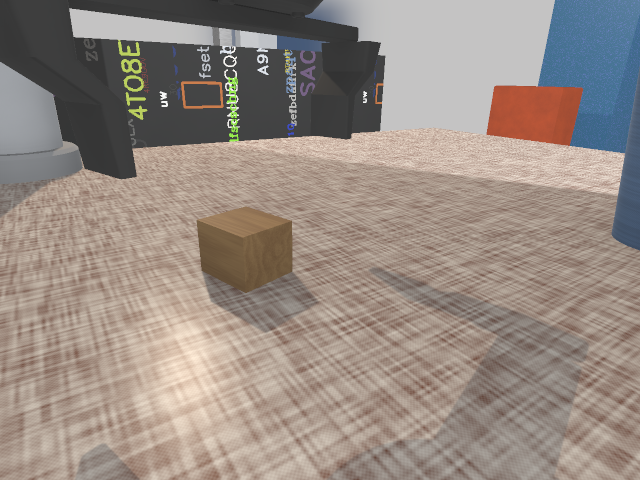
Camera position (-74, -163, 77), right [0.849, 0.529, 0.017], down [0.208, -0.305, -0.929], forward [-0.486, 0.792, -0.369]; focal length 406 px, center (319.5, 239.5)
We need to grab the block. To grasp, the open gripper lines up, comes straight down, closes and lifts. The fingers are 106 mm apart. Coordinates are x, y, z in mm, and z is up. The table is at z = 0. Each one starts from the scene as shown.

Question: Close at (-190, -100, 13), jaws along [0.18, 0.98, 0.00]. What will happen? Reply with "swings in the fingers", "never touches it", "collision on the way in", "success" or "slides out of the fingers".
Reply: collision on the way in

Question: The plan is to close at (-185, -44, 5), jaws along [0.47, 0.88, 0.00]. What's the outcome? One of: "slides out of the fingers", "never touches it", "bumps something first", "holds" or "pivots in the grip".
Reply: holds

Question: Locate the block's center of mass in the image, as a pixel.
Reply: (245, 246)

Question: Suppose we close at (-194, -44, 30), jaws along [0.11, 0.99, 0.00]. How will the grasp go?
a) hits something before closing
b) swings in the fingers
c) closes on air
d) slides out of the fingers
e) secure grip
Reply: c

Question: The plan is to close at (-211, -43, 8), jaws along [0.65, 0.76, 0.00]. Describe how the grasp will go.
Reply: It slips out as the fingers close.

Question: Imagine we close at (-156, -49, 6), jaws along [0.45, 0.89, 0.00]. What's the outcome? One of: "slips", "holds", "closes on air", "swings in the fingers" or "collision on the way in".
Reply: slips

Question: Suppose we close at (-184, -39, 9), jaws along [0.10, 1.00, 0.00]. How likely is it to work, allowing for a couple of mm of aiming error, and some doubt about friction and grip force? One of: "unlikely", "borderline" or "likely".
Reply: likely
